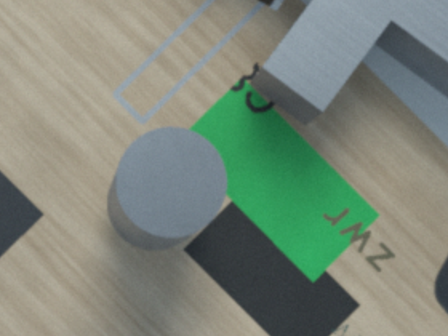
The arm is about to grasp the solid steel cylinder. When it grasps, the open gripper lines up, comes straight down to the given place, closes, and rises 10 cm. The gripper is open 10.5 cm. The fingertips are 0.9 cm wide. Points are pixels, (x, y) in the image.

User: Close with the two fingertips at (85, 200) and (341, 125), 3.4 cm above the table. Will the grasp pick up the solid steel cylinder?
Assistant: Yes.
